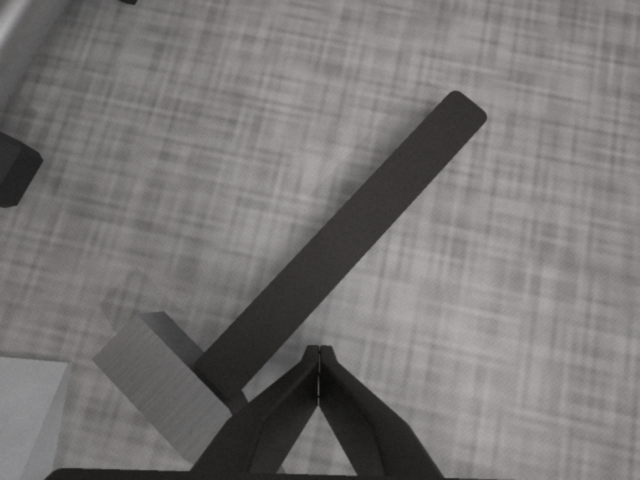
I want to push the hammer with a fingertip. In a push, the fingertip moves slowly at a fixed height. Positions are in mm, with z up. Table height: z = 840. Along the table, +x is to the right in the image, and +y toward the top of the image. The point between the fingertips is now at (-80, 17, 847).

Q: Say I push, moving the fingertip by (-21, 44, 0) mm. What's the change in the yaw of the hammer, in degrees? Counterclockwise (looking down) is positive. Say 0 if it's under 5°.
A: 27

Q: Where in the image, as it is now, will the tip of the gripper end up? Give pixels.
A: (276, 275)

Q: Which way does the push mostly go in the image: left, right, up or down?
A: up

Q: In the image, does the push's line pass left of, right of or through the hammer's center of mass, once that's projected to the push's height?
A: Right of it
